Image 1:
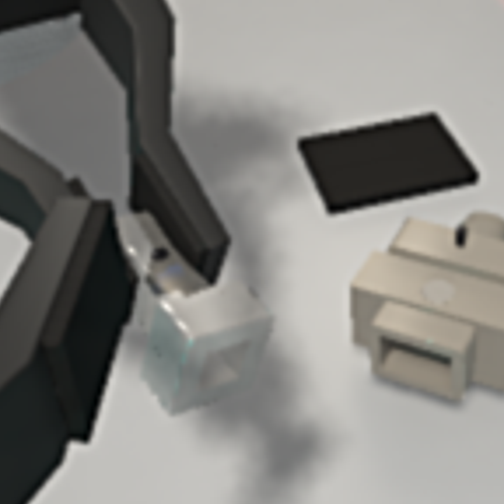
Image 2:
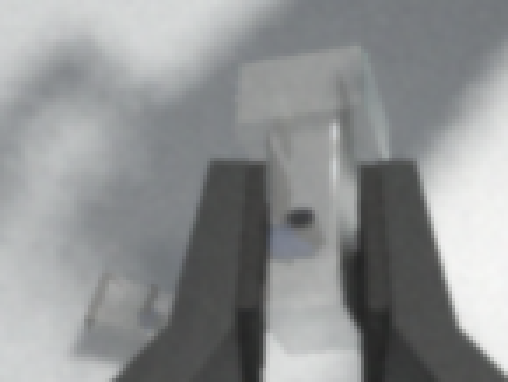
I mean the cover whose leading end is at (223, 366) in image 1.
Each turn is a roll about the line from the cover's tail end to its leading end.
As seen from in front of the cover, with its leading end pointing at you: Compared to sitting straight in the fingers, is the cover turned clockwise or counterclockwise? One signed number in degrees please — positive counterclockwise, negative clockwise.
-14
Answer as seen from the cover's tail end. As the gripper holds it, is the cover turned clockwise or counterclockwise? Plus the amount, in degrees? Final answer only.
Counterclockwise, 14 deg
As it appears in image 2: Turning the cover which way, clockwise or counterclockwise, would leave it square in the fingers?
Clockwise
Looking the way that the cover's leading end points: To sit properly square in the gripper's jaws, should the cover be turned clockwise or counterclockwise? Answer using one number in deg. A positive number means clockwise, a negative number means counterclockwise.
14
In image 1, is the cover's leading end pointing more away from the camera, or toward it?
Toward
